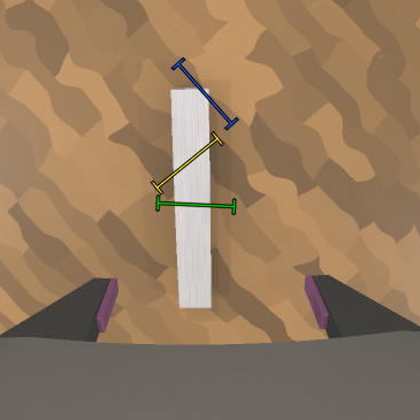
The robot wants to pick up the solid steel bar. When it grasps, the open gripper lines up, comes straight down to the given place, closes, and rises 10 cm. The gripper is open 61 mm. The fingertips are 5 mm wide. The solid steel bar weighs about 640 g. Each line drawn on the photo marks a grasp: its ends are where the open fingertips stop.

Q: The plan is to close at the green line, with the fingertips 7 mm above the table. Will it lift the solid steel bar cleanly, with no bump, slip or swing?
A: Yes.
